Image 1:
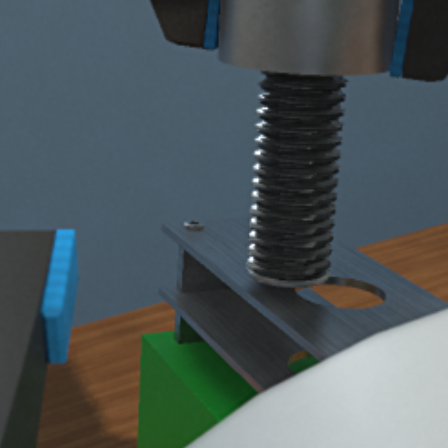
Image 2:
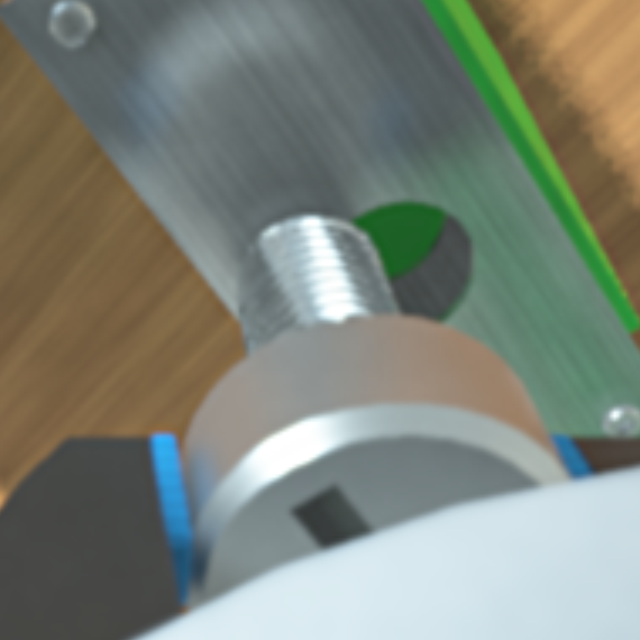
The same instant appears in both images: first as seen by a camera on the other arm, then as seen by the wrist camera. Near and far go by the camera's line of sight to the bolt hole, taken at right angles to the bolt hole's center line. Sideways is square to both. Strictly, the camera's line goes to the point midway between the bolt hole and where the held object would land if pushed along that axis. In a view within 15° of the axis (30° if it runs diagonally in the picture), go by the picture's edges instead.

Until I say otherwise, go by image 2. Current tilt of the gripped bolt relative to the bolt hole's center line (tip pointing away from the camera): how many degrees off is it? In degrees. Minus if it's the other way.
0

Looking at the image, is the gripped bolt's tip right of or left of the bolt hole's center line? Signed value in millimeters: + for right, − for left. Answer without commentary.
-9.3

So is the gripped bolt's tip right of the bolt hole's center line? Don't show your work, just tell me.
no
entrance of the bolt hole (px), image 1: (340, 292)
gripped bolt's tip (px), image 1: (287, 274)
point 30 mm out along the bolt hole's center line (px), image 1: (357, 131)
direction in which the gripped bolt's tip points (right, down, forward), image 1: [-0.04, 0.94, 0.34]
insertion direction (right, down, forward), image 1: [-0.05, 0.94, 0.34]
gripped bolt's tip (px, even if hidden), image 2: (307, 280)
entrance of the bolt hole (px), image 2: (397, 273)
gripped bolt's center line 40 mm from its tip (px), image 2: (358, 479)
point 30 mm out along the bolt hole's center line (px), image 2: (454, 410)
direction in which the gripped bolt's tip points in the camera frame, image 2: [0.06, -0.57, 0.82]
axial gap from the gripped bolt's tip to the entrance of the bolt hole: 1.9 mm
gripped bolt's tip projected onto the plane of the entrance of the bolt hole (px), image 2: (305, 272)
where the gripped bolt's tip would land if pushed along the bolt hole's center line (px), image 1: (286, 284)
